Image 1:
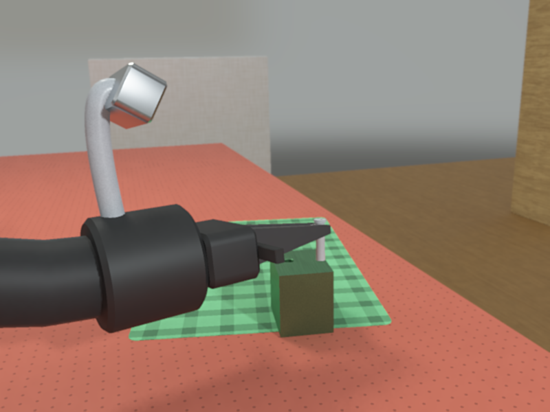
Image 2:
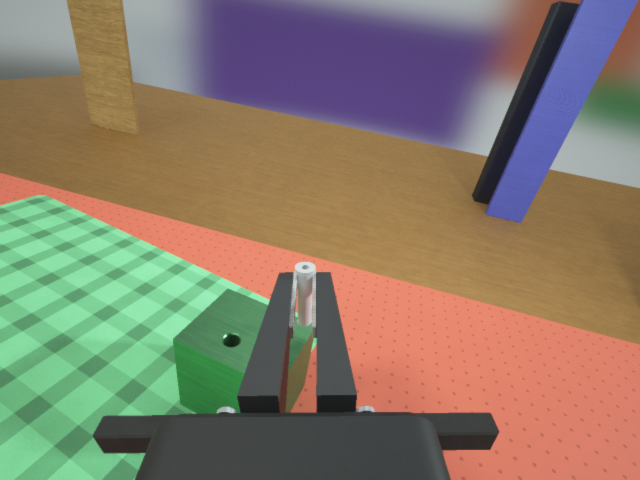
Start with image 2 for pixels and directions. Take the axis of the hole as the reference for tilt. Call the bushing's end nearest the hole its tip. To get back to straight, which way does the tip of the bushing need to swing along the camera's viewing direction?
Away from the camera
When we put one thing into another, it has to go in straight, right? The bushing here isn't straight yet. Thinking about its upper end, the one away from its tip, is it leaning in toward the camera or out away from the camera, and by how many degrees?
Out away from the camera, 4 degrees.
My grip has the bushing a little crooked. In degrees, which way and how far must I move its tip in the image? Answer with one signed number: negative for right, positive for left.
6°
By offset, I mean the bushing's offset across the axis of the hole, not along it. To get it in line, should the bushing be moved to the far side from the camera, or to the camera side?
To the camera side, 6 mm.
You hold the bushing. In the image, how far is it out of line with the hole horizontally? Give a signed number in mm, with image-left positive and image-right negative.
-32 mm
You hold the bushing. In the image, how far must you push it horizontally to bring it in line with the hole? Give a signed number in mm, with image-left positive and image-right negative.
+32 mm
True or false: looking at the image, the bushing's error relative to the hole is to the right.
True
